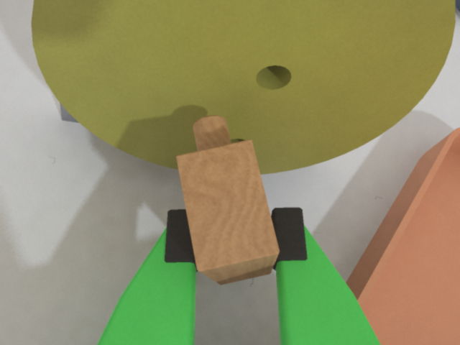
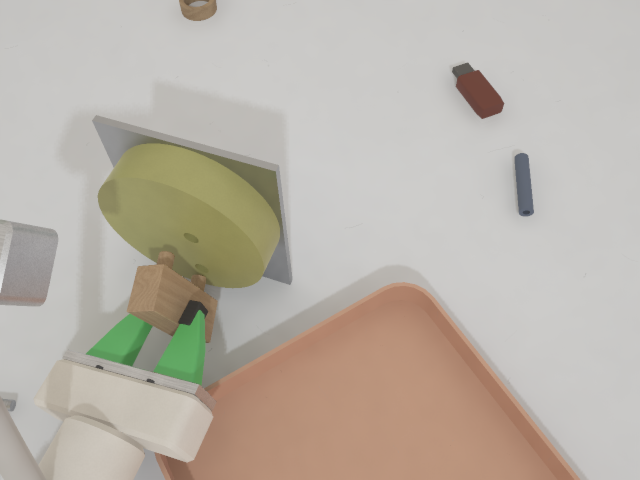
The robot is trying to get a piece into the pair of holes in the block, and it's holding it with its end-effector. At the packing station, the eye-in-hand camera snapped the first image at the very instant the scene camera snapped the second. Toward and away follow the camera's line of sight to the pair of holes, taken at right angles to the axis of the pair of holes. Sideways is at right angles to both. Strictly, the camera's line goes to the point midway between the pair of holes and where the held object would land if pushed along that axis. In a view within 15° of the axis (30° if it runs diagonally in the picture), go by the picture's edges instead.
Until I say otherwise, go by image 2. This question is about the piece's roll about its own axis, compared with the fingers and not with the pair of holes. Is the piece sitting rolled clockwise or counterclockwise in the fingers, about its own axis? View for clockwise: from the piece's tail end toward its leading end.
Counterclockwise
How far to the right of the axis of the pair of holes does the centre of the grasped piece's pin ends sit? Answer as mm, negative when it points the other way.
-3.2
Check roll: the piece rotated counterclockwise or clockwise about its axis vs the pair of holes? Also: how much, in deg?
20° counterclockwise
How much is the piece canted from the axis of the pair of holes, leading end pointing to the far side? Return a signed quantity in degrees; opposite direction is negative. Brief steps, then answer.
Leading end at (183, 265)
30 mm back along its center line: (173, 315)
If it were straight, that would be at (159, 310)
The difference has a component of 0.2 px to the far side
At about 0.58 px/mm, that's 0.2 / 0.58 = 0.3 mm
Its tail end leans asin(0.3 / 30) = 1° that way, so its leading end points to the near side
Answer: -1
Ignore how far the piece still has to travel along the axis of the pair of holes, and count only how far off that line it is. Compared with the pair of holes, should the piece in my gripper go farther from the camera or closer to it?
It should go closer to the camera.
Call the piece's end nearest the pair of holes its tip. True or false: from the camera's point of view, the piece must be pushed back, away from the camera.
False
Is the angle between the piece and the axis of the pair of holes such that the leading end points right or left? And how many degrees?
15° left
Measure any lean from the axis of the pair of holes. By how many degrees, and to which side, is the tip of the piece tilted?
15° to the left
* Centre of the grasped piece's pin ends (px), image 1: (215, 145)
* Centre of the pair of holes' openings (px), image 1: (253, 116)
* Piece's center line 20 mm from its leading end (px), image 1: (229, 210)
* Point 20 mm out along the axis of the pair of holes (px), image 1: (255, 178)
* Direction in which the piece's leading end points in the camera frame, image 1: [-0.21, -0.93, 0.31]
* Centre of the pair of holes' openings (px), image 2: (196, 253)
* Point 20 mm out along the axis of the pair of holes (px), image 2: (180, 283)
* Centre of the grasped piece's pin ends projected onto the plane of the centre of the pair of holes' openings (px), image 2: (187, 259)
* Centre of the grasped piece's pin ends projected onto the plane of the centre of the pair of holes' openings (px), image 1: (215, 133)
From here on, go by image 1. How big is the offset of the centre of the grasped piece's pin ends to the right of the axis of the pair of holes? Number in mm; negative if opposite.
-11.1
